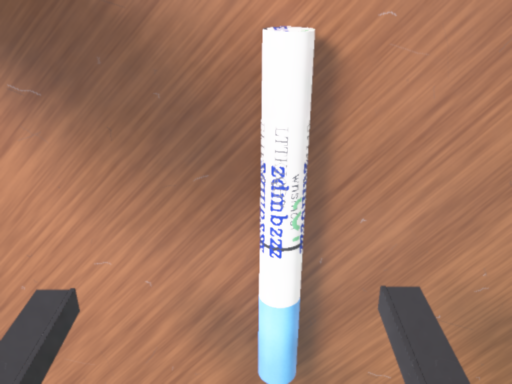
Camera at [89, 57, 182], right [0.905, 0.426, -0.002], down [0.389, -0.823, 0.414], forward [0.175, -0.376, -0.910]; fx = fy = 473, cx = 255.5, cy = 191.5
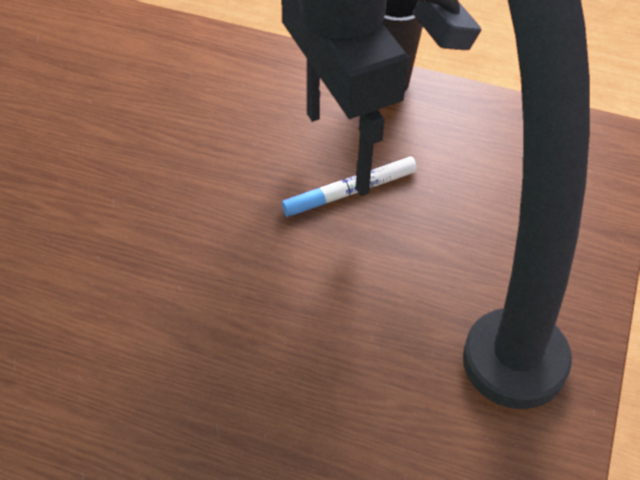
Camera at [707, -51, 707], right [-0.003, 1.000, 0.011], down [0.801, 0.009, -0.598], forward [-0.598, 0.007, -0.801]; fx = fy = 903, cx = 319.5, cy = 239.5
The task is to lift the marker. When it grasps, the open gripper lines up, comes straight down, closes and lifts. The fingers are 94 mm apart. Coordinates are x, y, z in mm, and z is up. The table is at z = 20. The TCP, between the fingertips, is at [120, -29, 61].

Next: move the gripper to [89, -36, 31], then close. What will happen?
A finger hits the marker on the way in.

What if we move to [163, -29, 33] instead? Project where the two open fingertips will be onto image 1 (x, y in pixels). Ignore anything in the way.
[212, 292] and [457, 290]

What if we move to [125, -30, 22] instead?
[124, 241] and [365, 239]

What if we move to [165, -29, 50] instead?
[214, 324] and [482, 321]
